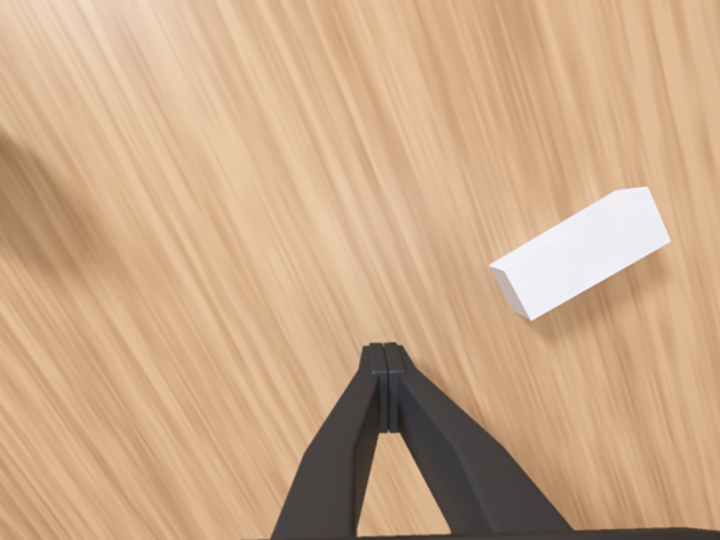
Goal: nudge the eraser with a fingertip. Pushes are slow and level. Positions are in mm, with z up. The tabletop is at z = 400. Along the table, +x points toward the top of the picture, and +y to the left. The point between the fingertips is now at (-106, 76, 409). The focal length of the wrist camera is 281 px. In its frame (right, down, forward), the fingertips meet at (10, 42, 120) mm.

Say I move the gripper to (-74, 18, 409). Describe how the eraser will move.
It slides along with almost no turn.

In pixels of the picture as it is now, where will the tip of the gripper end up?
(524, 295)

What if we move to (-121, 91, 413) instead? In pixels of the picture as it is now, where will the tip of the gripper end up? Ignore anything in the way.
(346, 407)
